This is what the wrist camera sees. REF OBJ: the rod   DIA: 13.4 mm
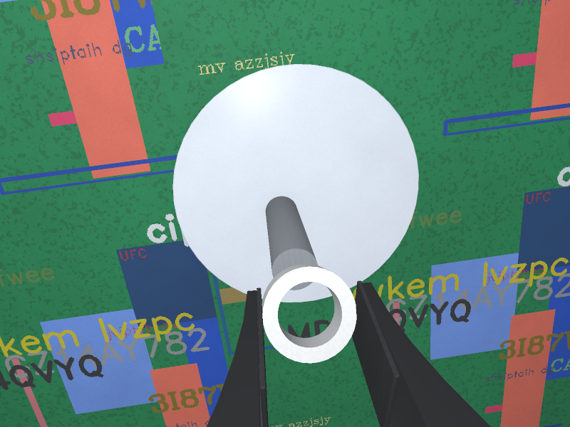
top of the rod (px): (295, 269)
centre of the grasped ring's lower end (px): (305, 307)
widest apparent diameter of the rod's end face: 46 px
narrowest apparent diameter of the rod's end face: 41 px
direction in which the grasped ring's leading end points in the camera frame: [-0.08, 0.06, 0.99]
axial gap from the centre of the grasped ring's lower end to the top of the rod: 0.0166 m
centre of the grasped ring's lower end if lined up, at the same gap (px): (302, 301)
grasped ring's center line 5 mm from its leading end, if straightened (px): (308, 319)
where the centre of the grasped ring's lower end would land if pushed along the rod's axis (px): (297, 274)
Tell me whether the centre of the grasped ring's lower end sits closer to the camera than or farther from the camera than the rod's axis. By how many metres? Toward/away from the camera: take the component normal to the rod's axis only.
0.0018 m farther
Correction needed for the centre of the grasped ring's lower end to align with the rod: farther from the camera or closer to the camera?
closer
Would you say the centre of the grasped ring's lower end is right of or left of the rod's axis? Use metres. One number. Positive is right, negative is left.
+0.0003
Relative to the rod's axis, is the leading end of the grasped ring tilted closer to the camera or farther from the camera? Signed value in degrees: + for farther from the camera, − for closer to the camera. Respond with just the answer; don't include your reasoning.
+21
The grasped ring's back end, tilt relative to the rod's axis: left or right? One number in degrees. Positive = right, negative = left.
+5
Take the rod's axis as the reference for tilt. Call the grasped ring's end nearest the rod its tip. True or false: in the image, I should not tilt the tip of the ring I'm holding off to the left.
True
